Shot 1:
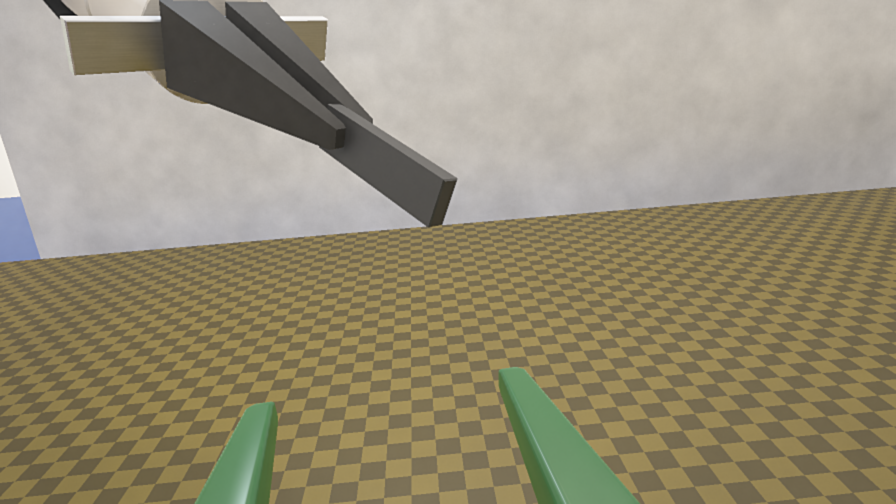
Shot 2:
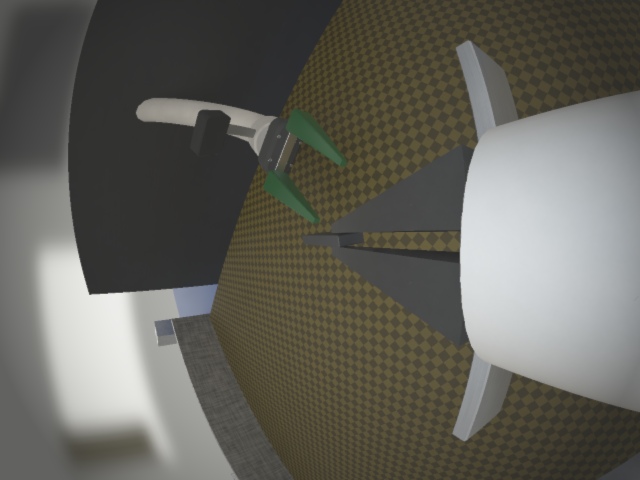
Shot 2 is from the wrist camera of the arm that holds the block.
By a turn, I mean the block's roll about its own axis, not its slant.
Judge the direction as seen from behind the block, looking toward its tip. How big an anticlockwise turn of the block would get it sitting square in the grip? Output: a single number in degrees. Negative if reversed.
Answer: -9

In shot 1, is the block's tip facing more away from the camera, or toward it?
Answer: Toward
